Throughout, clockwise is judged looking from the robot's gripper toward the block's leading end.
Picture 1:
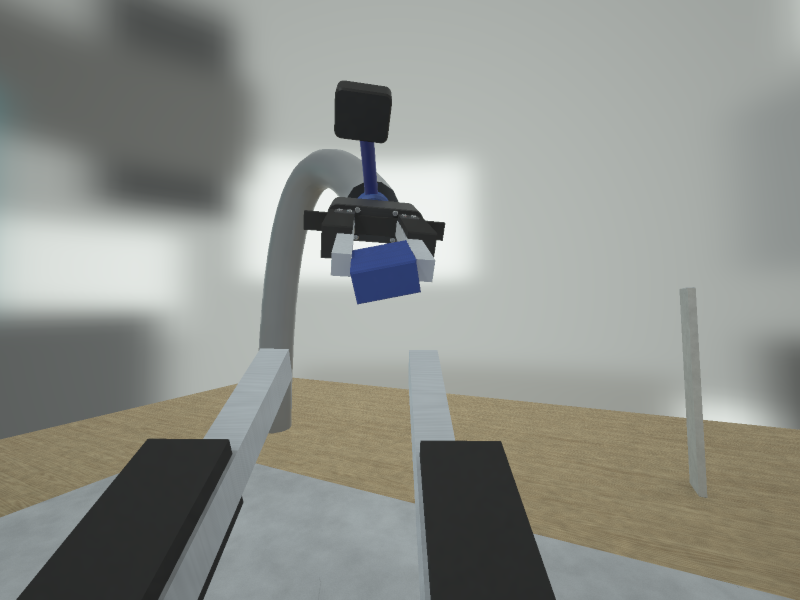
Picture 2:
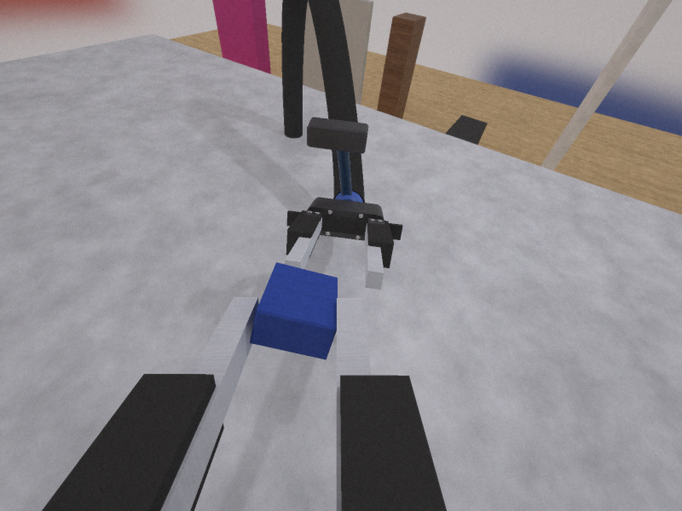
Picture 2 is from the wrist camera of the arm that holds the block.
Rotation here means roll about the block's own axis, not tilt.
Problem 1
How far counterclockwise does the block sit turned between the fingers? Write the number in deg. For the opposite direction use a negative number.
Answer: -15
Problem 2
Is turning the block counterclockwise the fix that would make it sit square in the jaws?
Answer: yes
